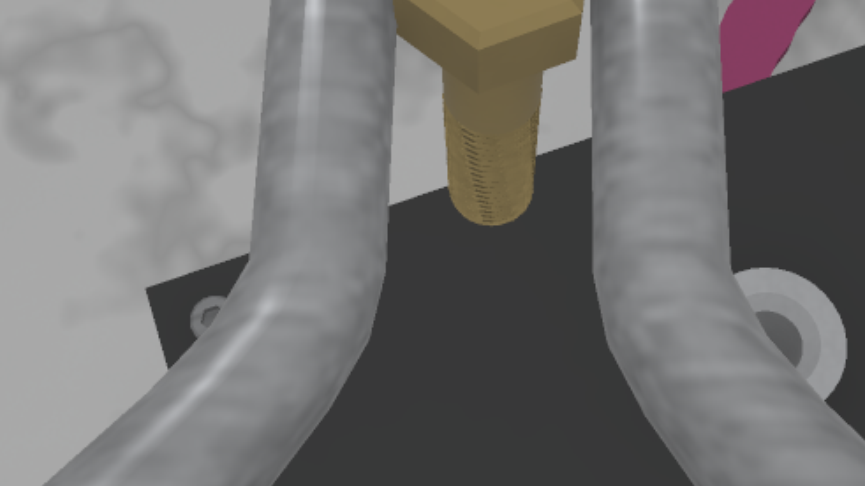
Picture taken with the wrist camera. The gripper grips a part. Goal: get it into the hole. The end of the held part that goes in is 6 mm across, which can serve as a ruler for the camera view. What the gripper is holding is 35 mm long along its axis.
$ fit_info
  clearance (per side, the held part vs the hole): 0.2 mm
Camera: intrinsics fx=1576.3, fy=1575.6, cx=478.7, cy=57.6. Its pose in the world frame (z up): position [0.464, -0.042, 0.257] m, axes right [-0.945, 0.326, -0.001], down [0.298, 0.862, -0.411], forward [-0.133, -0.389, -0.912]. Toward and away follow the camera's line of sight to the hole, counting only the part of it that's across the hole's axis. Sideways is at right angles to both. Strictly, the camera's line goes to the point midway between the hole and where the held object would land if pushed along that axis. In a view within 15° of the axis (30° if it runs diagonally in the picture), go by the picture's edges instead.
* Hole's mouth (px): [770, 341]
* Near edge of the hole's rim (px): [760, 374]
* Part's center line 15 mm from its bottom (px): [492, 102]
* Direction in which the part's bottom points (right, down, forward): [0.00, 0.41, 0.91]
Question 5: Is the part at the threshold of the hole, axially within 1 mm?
No
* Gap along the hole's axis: 38 mm
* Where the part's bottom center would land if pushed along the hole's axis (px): [488, 327]
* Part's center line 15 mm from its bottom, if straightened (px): [492, 102]
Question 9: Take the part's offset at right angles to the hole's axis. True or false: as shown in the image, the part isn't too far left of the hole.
False
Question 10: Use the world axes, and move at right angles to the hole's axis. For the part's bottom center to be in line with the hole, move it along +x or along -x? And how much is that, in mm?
24 mm -x
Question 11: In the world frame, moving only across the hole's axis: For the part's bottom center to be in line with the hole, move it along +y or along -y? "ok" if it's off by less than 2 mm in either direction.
+y
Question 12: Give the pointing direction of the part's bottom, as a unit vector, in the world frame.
[0.00, 0.00, -1.00]
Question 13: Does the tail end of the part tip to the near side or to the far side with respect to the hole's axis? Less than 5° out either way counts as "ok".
ok
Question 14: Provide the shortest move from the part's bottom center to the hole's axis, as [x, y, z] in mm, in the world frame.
[-23.8, 9.5, 0.0]
